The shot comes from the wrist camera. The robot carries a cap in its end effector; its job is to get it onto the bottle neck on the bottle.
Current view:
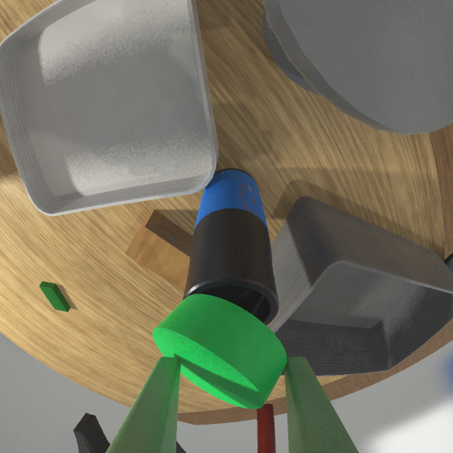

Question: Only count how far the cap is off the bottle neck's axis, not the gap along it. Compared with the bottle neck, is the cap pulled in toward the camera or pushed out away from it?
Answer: Pulled in
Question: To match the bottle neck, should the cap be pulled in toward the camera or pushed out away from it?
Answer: Pushed out
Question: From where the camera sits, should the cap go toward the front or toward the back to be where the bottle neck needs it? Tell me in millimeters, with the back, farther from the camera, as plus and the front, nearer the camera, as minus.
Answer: +1.5 mm
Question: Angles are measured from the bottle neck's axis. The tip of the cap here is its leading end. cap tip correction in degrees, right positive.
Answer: -31
